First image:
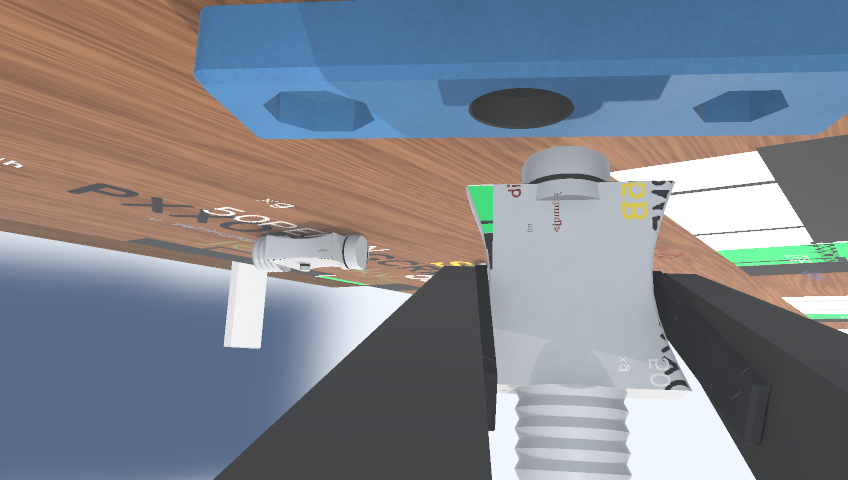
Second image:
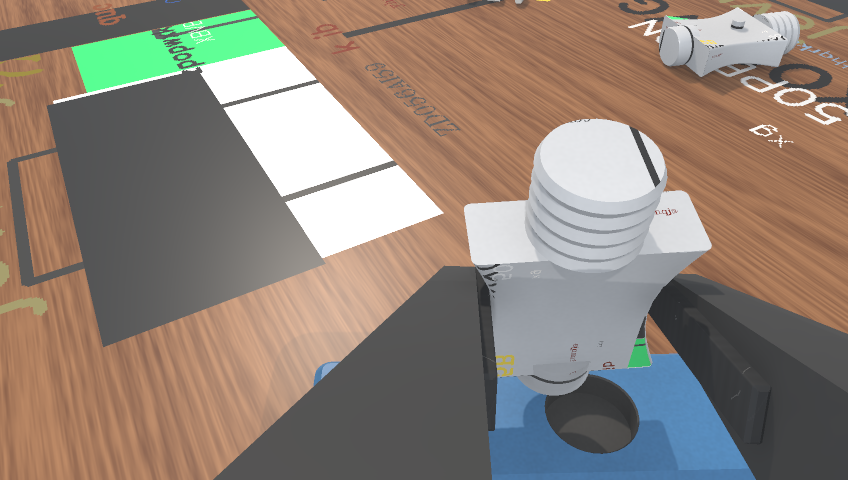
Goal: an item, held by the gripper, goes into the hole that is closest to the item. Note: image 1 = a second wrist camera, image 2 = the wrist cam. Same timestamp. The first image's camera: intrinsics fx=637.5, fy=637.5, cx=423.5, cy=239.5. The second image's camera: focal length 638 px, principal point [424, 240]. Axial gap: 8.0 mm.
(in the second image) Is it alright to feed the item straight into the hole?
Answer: Not yet. Swing the item's rear end 3° to the left and 8° further from the camera, pivoting on its leading end. Shift the item 9.9 mm to the right and 3.1 mm nearer to the camera. Then push it straight in.
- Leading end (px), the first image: [565, 165]
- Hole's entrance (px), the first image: [520, 110]
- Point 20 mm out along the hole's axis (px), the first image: [518, 222]
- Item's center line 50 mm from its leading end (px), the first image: [571, 459]
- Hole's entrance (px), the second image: [591, 411]
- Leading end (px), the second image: [549, 361]
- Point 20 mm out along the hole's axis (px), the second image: [609, 346]
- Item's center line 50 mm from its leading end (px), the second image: [596, 176]
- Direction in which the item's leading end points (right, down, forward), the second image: [0.02, 0.65, 0.76]
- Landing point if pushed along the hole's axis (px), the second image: [544, 385]
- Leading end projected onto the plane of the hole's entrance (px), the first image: [565, 123]
